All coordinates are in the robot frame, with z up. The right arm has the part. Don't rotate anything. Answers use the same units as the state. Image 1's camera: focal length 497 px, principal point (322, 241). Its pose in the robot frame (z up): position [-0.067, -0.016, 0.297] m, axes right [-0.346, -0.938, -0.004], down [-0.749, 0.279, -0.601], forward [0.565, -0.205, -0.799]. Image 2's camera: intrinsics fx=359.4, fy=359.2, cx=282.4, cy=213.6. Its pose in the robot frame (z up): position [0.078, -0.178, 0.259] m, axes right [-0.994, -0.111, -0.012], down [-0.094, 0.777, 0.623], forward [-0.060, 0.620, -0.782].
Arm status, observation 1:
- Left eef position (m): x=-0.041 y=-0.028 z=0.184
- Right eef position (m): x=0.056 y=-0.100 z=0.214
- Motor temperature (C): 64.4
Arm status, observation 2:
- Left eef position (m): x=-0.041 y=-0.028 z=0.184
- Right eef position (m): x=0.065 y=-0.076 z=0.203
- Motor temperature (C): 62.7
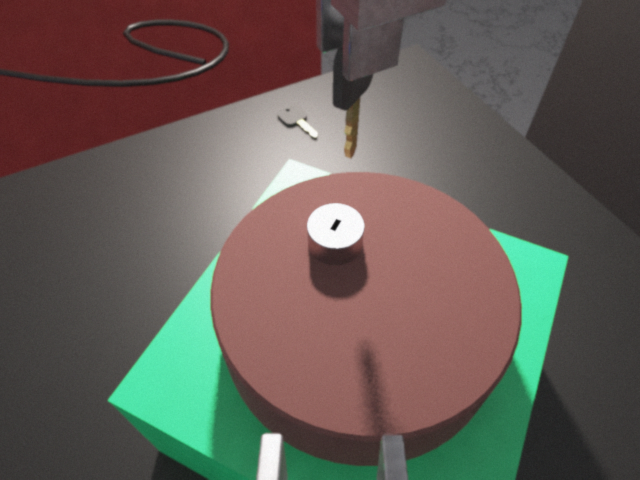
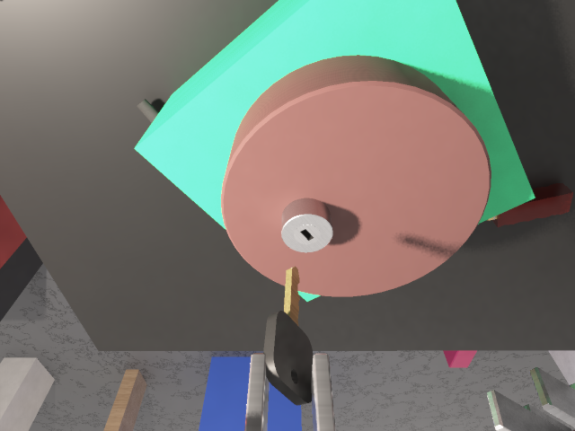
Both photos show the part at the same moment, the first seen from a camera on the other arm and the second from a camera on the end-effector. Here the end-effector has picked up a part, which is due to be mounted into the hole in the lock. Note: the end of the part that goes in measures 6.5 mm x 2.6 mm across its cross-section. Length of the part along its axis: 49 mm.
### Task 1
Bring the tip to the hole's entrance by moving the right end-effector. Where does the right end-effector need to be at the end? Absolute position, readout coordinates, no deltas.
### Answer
x=0.057 y=-0.068 z=0.173

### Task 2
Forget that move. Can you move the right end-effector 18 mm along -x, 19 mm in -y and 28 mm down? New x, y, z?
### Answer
x=0.047 y=-0.095 z=0.175
